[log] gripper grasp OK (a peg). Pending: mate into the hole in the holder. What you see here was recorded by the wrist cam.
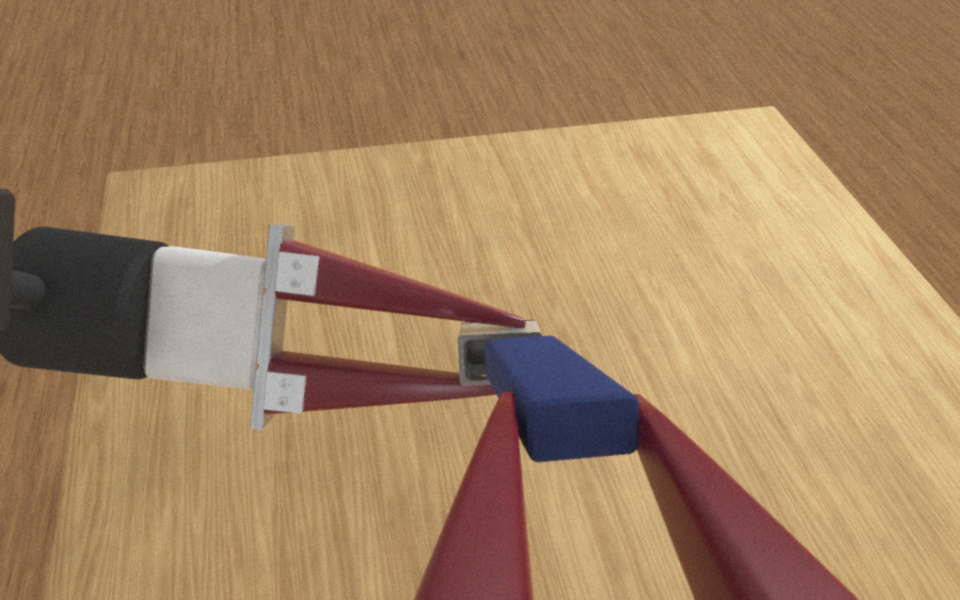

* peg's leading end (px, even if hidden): (521, 357)
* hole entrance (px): (500, 359)
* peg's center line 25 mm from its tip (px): (532, 369)
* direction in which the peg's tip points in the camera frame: [-0.12, -0.12, 0.99]
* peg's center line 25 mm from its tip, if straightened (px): (524, 370)
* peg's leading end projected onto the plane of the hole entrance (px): (520, 354)
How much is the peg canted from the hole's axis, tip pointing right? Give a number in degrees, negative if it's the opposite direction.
-8
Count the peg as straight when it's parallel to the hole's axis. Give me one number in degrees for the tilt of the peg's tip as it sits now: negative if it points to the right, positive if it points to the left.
+8°
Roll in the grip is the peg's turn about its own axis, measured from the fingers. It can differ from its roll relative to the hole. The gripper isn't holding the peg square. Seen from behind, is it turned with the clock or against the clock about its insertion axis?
It's turned against the clock.
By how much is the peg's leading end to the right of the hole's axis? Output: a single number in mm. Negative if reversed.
9.1
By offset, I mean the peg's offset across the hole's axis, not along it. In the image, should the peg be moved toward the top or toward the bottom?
Bottom
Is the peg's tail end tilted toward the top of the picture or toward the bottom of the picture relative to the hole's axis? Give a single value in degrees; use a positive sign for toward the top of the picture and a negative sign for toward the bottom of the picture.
1
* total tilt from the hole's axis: 8°
